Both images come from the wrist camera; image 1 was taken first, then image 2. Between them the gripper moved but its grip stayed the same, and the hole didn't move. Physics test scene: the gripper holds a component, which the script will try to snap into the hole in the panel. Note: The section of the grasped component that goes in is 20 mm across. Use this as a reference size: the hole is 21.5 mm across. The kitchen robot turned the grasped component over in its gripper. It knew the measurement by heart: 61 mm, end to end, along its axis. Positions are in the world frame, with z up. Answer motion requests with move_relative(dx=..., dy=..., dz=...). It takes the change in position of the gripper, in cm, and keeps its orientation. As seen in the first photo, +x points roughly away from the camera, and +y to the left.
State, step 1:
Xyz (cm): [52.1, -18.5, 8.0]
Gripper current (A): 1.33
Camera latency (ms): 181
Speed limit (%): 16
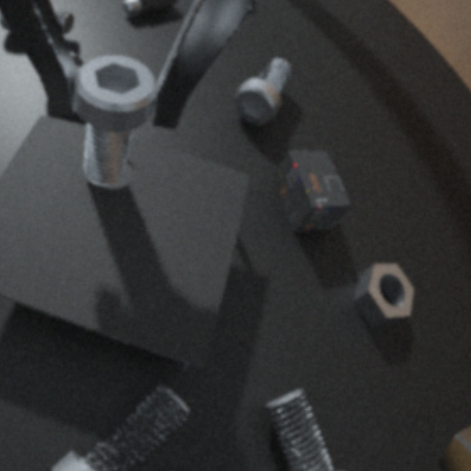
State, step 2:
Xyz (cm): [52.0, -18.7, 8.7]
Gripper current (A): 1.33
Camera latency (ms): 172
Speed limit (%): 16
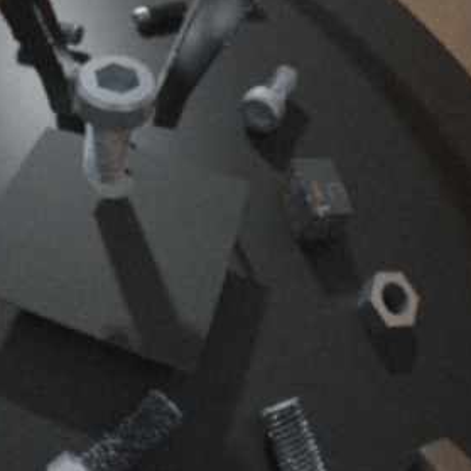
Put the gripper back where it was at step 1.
move_relative(dx=0.1, dy=0.2, dz=-0.7)
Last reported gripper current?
1.33 A
